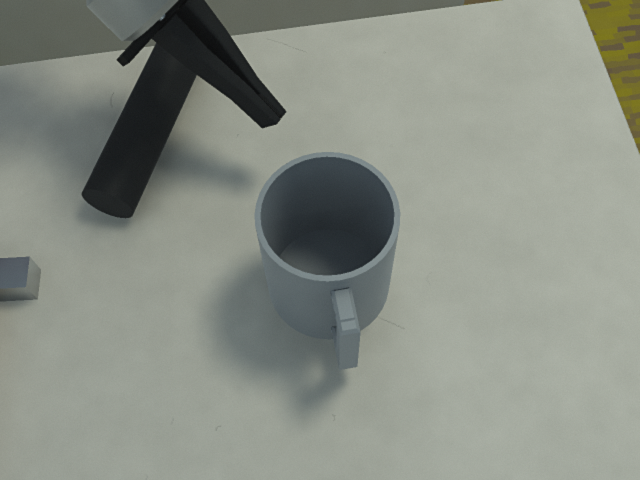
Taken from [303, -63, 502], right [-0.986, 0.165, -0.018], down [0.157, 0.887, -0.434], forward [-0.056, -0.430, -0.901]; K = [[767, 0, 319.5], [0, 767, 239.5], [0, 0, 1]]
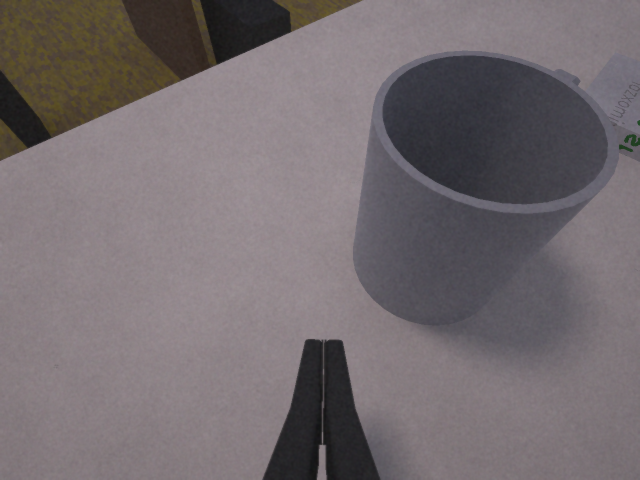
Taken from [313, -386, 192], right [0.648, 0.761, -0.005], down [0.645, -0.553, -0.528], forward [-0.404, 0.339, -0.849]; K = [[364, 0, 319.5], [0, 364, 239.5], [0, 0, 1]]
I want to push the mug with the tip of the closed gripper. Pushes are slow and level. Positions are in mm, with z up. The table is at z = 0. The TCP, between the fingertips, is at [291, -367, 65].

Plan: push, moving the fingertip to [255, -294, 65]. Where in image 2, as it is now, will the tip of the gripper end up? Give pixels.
[394, 193]

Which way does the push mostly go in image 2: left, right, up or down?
up

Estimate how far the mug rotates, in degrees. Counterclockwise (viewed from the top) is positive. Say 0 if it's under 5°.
-19
